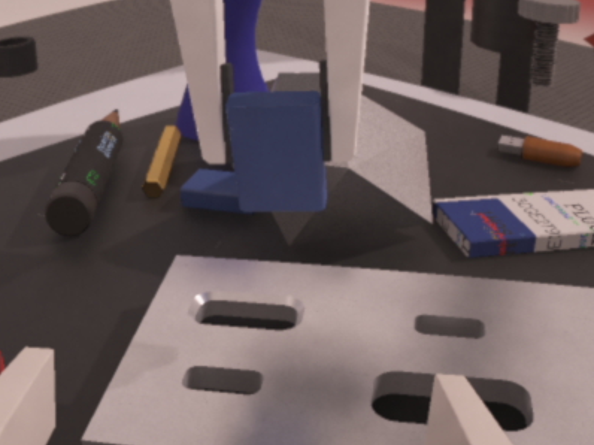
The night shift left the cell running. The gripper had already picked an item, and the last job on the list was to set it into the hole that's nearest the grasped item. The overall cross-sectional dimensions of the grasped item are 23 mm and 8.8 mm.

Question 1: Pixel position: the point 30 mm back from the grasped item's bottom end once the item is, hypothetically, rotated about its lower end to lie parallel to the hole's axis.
(283, 95)

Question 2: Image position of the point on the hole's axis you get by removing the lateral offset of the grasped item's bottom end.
(244, 198)

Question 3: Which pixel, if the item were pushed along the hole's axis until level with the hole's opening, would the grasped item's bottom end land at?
(282, 314)

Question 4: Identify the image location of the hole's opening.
(246, 309)

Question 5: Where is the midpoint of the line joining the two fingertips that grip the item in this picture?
(279, 160)

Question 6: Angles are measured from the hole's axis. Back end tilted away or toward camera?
toward

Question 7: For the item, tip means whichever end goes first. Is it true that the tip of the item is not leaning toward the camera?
Yes

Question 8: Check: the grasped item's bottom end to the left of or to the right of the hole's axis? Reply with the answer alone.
right

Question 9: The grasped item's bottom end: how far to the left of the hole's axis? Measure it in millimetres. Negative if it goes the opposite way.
-10.6

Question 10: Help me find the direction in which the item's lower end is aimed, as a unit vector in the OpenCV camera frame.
[0.12, 0.75, 0.65]

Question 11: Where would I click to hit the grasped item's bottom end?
(283, 202)

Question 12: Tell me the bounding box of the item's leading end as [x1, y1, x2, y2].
[238, 193, 327, 211]

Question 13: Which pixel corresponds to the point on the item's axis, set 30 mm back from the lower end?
(272, 101)

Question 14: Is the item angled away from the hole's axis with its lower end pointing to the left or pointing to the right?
right

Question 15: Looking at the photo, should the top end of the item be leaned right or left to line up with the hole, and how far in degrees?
Right, 5°

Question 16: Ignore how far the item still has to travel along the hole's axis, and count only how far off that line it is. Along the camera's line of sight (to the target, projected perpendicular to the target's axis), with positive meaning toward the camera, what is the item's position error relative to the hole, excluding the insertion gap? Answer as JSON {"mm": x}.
{"mm": 2.7}

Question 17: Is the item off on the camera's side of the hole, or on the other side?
the camera's side

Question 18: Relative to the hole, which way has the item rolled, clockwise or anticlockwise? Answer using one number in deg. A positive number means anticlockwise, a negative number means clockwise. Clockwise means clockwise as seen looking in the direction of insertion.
0

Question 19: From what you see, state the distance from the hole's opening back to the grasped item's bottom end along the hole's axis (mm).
35.5 mm

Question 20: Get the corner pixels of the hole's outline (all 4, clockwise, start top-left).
(202, 293), (300, 300), (293, 328), (191, 319)
